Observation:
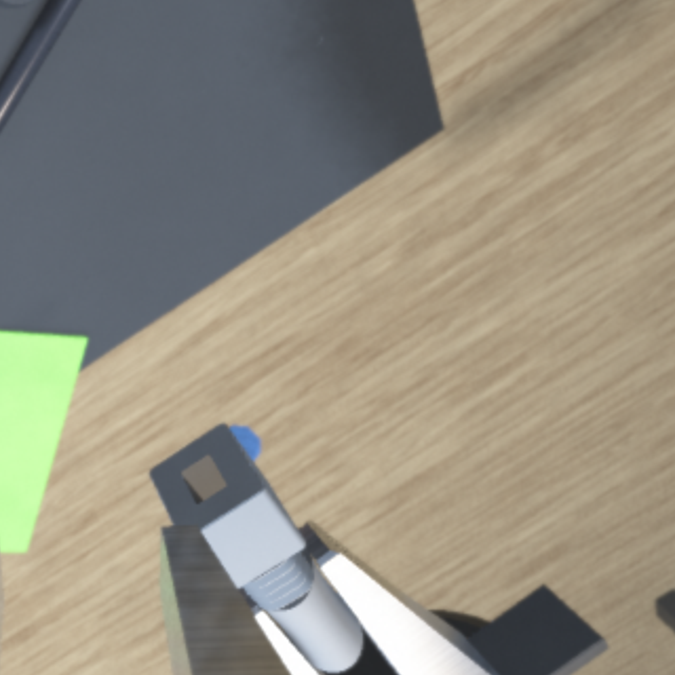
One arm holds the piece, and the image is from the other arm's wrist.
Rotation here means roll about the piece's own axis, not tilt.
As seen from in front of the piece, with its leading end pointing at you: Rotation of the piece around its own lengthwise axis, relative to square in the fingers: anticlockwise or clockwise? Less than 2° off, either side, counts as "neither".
Clockwise
